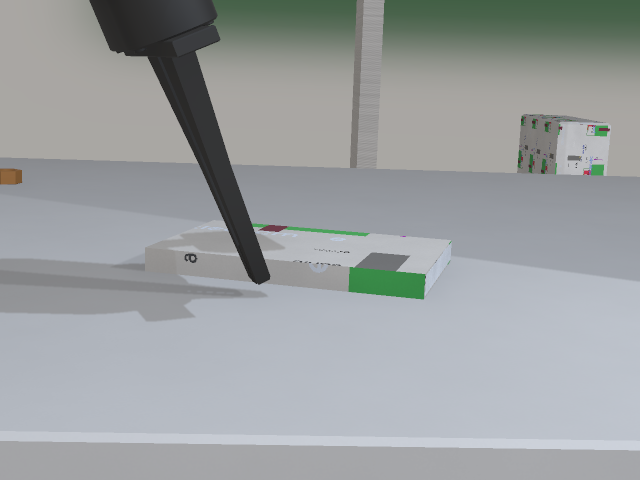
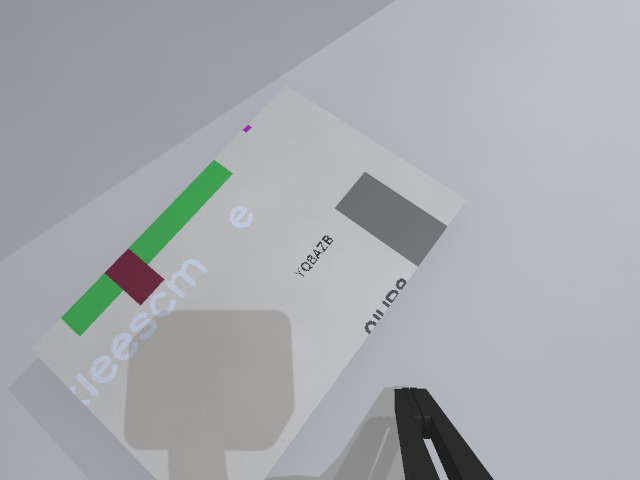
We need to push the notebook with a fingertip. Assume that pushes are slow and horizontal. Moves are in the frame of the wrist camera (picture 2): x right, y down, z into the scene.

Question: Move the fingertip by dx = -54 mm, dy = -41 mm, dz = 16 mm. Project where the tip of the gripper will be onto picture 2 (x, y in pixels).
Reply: (251, 268)

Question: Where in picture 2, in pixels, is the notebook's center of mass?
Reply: (261, 275)

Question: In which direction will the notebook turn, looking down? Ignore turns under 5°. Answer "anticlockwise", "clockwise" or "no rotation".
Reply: no rotation

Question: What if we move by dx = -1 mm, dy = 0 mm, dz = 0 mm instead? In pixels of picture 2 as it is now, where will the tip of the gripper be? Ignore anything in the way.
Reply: (406, 396)

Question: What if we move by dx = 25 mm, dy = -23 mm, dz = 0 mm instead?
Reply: (486, 324)

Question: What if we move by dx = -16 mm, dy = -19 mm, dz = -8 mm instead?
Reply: (363, 344)

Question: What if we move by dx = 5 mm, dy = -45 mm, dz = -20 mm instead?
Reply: (446, 262)
